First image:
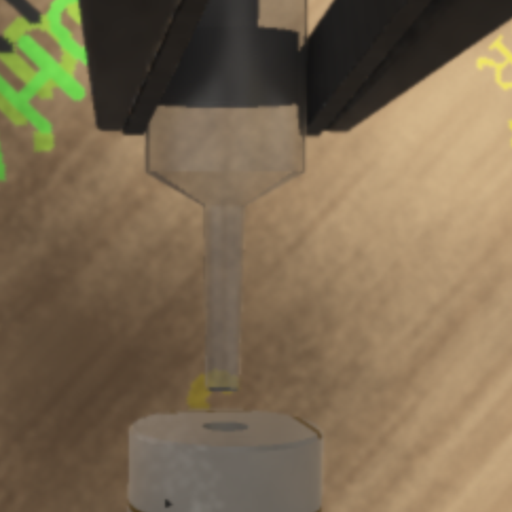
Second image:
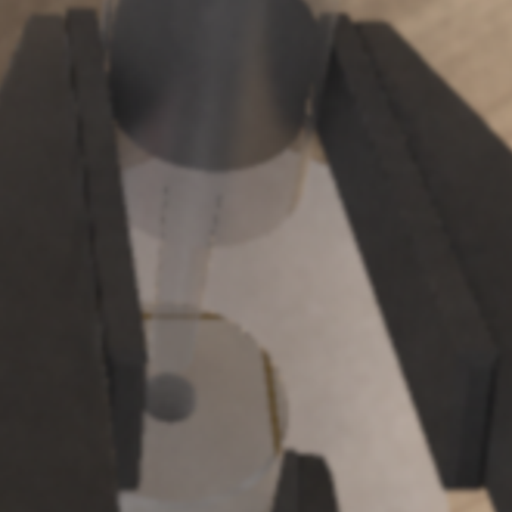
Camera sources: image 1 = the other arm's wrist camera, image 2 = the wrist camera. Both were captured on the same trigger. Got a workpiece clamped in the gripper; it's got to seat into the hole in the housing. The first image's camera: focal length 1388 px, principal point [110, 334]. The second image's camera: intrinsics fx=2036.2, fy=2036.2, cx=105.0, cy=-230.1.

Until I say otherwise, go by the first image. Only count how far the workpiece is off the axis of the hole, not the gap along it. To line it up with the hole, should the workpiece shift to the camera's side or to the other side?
the camera's side
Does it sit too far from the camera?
Yes.
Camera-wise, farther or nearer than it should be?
Farther
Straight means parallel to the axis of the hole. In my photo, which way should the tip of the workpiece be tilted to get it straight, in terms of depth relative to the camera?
Away from the camera
